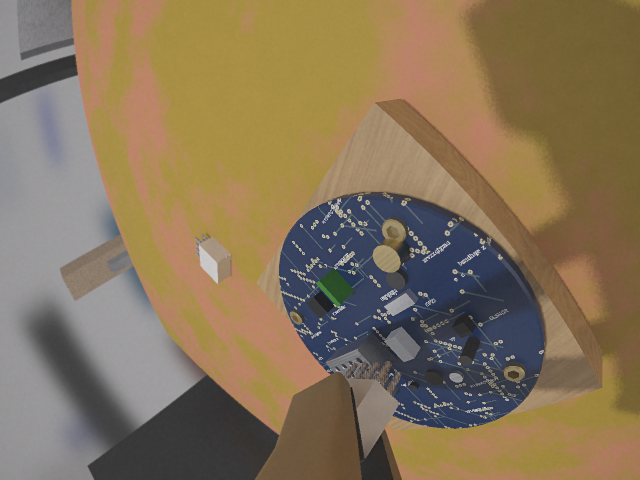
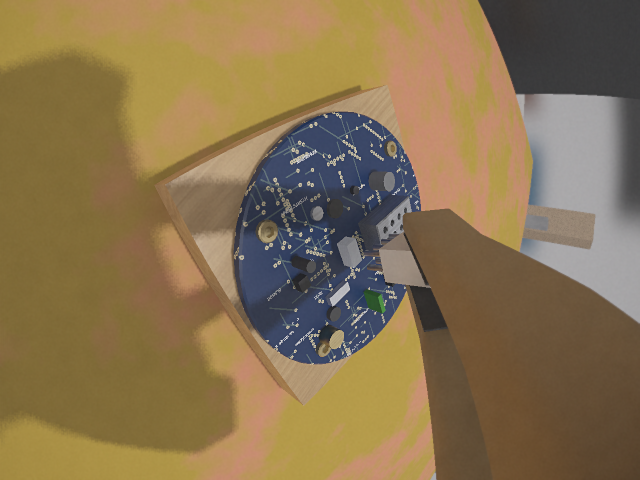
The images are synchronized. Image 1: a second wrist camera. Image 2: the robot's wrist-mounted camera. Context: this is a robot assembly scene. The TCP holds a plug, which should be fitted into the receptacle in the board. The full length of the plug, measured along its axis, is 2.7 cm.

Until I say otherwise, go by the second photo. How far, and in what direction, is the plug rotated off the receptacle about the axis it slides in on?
11 degrees clockwise
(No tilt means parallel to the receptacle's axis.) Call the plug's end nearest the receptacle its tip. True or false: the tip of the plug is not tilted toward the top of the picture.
True
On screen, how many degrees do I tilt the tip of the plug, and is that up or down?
8°, up
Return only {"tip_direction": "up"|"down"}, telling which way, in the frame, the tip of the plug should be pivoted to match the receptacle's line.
{"tip_direction": "up"}
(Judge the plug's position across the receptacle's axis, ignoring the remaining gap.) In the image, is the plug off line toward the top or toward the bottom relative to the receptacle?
Toward the bottom
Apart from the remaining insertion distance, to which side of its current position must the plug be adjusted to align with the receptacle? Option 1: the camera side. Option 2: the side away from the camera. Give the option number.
2
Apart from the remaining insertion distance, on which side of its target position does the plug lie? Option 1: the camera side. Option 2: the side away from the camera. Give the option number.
1
